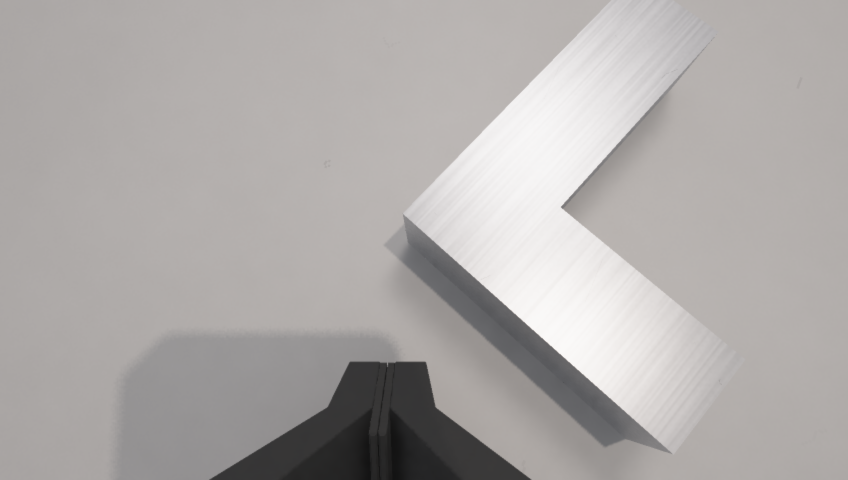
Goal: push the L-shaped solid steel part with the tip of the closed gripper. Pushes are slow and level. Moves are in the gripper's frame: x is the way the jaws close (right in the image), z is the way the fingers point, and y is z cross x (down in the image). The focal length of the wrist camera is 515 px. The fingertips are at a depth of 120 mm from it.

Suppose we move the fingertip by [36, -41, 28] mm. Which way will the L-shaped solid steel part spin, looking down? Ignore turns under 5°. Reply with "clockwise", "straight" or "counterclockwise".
clockwise

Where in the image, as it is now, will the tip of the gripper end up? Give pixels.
[531, 199]

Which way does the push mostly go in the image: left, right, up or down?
up

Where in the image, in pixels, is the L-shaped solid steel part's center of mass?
[568, 206]
